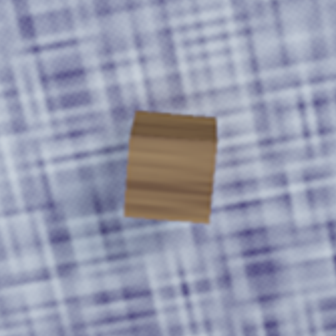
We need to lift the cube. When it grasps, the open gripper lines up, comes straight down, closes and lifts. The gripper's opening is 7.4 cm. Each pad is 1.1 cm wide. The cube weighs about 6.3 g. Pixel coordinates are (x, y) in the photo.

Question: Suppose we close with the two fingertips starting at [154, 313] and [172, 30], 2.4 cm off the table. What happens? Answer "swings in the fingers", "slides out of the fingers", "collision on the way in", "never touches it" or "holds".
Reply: never touches it
